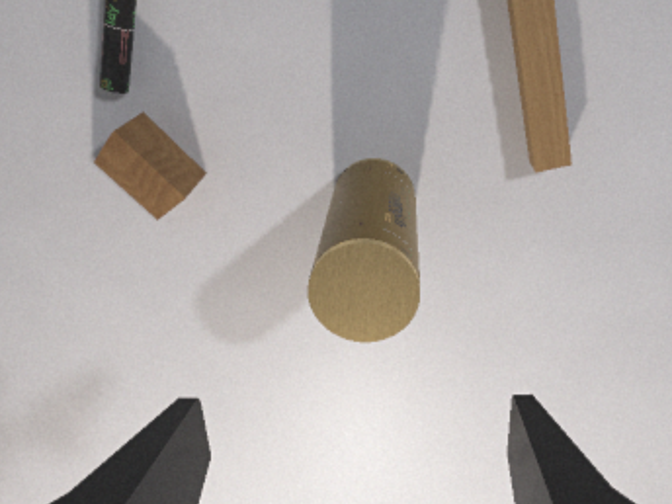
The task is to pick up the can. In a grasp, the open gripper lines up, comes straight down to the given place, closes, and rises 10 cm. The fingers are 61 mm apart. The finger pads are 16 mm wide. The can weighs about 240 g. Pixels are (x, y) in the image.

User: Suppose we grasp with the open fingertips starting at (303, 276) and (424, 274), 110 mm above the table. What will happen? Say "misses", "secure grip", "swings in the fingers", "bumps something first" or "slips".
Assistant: secure grip
